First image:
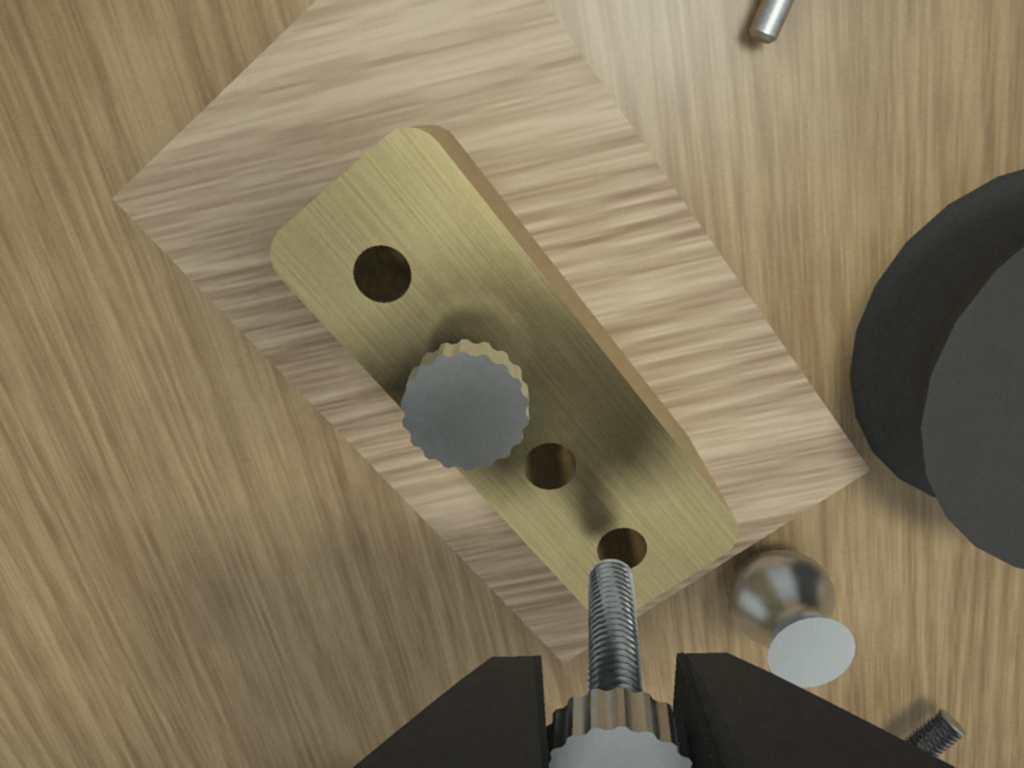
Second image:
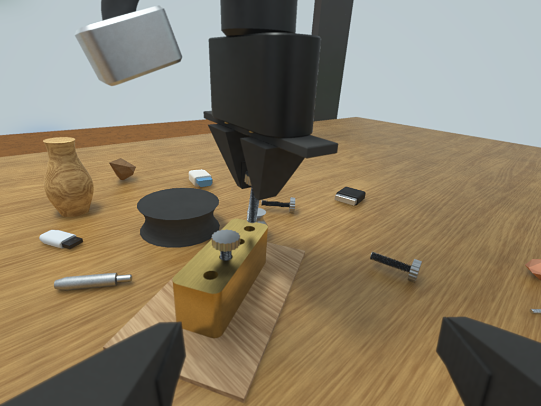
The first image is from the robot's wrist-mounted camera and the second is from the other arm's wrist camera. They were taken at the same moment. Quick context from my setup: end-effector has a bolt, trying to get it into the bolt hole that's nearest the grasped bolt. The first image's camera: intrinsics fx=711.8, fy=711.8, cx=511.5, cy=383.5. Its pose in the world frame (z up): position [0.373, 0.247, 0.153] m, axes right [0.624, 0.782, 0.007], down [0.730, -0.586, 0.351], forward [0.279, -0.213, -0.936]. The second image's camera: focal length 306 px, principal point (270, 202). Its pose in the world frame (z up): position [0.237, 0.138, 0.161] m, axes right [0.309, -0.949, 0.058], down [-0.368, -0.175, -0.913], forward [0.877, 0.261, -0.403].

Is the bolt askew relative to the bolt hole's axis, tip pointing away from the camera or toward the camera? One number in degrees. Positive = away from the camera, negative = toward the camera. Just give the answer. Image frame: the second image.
4
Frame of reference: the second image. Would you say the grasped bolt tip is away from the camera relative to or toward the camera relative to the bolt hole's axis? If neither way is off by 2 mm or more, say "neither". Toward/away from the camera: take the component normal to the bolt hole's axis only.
toward
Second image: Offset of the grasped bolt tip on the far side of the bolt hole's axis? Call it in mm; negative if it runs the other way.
-3.1
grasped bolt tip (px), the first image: (610, 576)
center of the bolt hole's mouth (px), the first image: (622, 549)
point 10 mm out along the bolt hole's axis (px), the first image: (630, 581)
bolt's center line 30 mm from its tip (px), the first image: (616, 714)
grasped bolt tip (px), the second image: (251, 220)
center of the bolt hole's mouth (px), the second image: (249, 228)
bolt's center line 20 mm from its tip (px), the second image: (254, 198)
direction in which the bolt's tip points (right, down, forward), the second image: [-0.15, 0.87, 0.46]
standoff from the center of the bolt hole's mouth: 8.9 mm
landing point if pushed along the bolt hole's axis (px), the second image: (251, 230)
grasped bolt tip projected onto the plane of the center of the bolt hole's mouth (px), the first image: (604, 547)
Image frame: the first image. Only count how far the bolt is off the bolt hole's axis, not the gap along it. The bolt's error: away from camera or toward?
Toward the camera.
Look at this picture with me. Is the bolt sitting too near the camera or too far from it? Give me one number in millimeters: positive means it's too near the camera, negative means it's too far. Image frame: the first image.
+1.2 mm
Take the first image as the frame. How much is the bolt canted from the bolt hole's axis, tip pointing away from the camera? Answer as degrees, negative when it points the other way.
-1
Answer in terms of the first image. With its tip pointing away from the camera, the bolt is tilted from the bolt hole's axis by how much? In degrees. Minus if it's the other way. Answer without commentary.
-1
